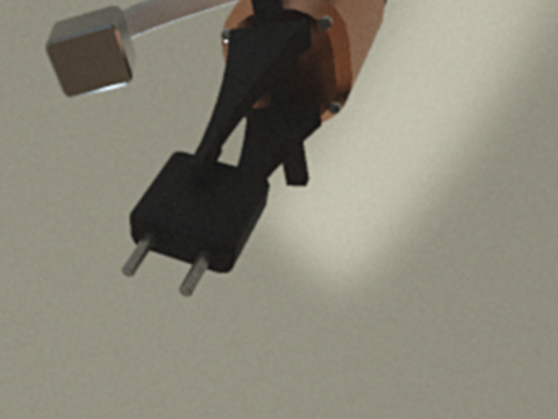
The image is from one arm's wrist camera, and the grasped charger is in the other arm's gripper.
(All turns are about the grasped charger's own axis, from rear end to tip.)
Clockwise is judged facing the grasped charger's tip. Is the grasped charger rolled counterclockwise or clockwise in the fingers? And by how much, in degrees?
18 degrees clockwise
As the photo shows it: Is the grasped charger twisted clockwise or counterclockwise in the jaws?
clockwise
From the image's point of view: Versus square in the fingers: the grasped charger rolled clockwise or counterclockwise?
clockwise
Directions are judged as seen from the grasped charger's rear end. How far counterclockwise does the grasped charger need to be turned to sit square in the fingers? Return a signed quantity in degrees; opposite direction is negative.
-18
